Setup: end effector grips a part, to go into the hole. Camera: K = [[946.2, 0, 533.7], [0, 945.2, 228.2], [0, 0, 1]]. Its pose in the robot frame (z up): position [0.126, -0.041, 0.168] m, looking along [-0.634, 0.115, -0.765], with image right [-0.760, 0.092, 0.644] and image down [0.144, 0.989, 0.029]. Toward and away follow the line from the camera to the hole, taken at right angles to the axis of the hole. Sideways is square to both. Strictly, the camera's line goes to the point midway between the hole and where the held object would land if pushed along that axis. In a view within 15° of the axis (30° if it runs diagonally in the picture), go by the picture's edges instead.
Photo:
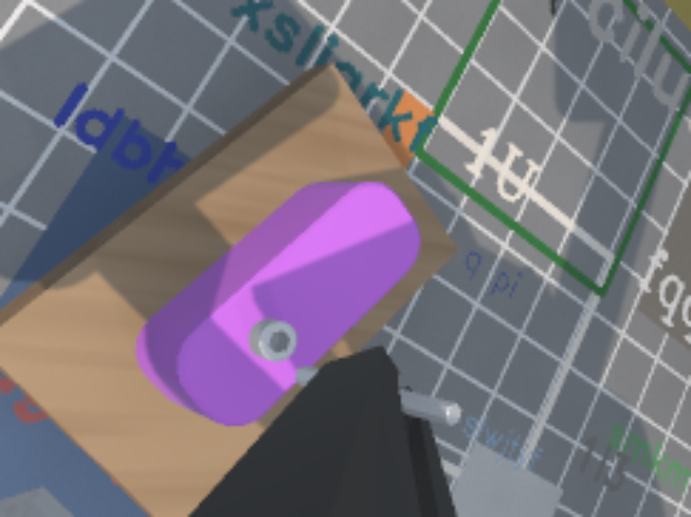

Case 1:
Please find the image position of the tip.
[301, 375]
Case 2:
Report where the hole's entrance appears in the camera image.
[279, 341]
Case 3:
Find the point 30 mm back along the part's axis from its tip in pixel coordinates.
[428, 407]
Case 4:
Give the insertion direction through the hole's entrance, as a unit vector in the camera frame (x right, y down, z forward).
[-0.64, -0.03, 0.76]
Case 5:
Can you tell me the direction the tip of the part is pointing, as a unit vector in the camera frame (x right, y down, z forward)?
[-0.77, -0.06, 0.63]
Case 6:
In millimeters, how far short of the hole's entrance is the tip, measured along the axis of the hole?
12 mm
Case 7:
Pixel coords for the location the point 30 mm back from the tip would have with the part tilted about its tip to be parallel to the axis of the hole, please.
[398, 406]
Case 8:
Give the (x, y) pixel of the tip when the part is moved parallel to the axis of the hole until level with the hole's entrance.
[271, 365]
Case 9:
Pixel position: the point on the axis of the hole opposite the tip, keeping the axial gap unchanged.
[310, 350]
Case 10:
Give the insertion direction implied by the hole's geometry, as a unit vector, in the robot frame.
[0.00, 0.00, -1.00]
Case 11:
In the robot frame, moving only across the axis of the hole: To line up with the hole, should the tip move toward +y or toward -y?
-y
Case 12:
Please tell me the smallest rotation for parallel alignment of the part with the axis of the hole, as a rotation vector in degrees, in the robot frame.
[3, 10, 0]
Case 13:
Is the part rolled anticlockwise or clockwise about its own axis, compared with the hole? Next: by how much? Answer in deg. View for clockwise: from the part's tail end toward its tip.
Hard to tell from this view: somewhere between 16° clockwise and 23° anticlockwise. A closer look or another angle would help.
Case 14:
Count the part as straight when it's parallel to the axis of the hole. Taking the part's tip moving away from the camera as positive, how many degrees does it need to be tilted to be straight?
10°
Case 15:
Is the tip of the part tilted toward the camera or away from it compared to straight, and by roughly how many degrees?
Toward the camera, 10°
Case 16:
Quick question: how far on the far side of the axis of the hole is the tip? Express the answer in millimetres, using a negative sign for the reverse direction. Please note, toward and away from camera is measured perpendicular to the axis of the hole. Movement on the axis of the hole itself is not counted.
0
